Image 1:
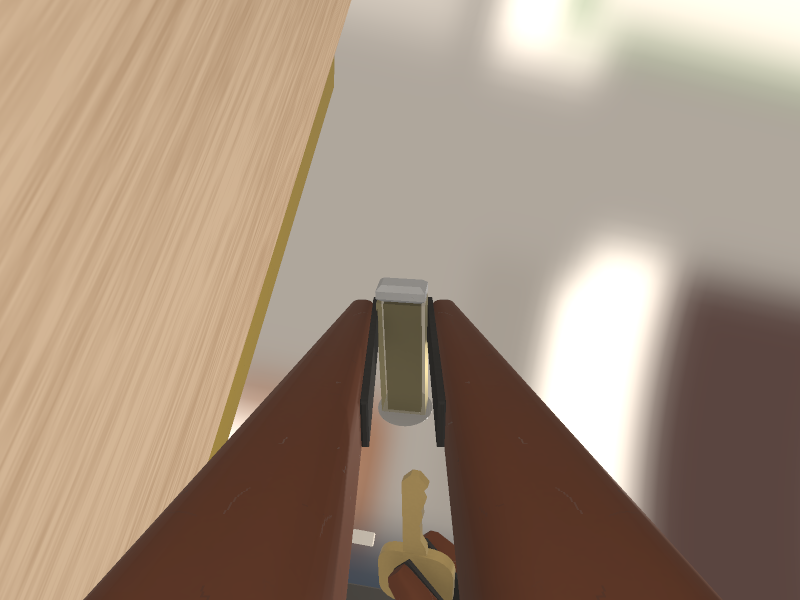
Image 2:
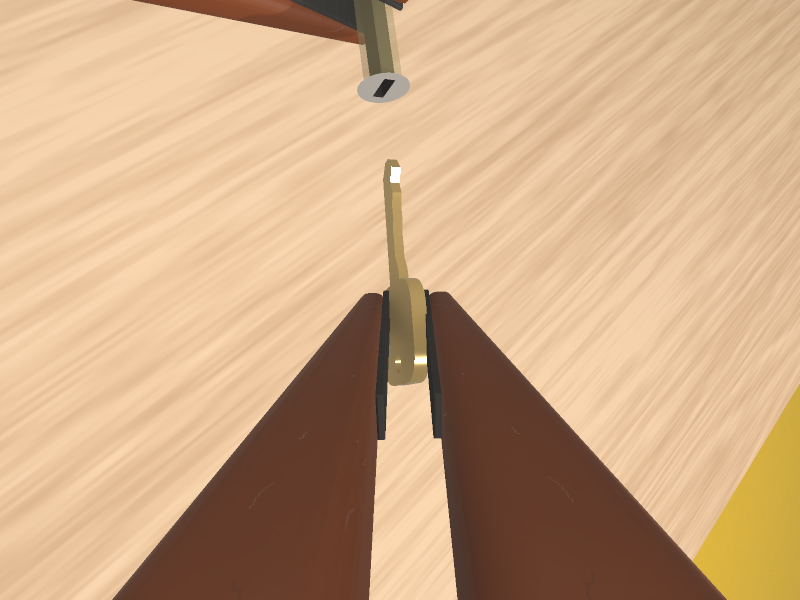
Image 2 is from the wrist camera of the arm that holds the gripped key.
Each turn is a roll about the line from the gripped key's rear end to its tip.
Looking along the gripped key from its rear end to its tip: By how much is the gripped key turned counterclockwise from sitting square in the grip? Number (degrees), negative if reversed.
-19
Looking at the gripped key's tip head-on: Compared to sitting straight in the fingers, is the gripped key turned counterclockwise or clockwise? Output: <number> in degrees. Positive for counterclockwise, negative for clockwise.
19
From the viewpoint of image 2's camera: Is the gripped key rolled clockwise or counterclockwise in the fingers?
Clockwise
